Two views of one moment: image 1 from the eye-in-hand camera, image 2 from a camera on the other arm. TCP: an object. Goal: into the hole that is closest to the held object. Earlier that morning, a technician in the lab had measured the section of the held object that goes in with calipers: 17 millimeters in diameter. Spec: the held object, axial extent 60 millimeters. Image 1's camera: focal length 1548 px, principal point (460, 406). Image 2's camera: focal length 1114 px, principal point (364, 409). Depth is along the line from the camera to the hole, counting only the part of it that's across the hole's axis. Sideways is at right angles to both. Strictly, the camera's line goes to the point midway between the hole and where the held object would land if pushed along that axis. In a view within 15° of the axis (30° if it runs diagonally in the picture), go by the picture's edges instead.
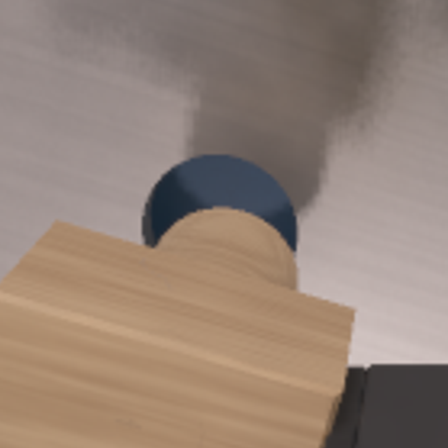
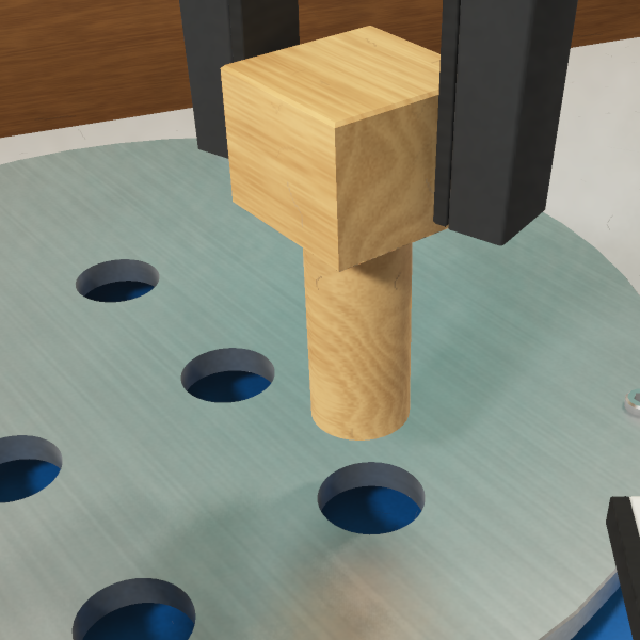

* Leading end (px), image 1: (224, 280)
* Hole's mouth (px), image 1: (220, 231)
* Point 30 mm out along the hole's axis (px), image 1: (181, 303)
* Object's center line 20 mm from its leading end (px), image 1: (199, 336)
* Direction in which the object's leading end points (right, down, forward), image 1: [-0.02, -0.36, 0.93]
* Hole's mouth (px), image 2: (371, 496)
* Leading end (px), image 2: (360, 409)
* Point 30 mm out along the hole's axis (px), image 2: (371, 360)
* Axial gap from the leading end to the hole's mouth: 18.0 mm
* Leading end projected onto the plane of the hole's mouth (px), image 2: (361, 487)
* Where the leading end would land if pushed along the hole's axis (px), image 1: (243, 239)
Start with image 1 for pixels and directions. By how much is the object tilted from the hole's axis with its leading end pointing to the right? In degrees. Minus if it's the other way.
-0.4
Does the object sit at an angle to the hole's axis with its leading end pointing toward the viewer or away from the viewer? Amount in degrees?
0.3° away
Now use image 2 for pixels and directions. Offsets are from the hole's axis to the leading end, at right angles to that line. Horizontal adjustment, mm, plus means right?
1.8 mm
